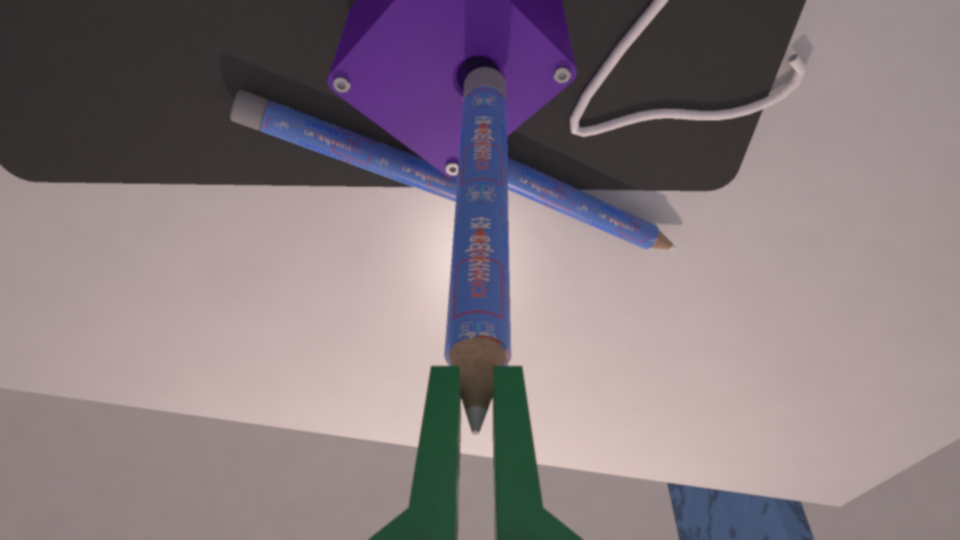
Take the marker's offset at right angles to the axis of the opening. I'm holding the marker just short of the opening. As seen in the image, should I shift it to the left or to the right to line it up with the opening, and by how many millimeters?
To the left, 2.5 mm

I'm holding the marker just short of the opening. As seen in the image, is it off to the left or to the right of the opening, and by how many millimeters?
To the right, 2.5 mm

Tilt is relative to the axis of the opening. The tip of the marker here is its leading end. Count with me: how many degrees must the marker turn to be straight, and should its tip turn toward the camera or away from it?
2 degrees, toward the camera.
